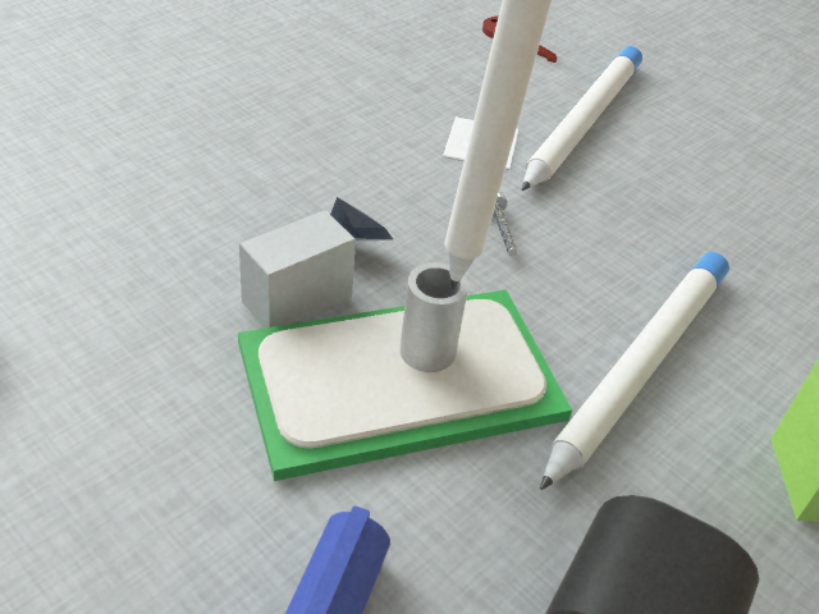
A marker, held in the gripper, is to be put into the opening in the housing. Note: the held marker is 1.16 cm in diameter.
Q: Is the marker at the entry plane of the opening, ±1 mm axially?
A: yes
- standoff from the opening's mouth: 0.2 mm
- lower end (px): [453, 287]

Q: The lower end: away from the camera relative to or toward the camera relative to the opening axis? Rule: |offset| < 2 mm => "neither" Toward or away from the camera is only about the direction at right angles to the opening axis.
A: neither

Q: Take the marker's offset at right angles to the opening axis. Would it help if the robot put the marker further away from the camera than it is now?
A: Yes
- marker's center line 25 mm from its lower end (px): [469, 222]
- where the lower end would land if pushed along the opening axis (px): [453, 288]
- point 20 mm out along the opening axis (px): [445, 233]
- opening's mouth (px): [438, 282]
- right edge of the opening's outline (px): [460, 286]
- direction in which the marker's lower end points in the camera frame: [-0.16, 0.74, 0.65]
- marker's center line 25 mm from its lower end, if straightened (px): [463, 225]

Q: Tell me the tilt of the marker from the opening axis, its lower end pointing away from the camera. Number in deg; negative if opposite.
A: -4

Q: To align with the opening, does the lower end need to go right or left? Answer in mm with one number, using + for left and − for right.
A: 4.8

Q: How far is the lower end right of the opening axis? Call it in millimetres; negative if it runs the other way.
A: 4.8

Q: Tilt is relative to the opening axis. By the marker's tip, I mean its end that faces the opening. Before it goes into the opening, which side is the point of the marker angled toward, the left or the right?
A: It's angled toward the left.

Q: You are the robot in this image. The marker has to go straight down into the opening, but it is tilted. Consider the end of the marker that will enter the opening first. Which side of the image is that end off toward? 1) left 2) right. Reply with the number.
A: 1
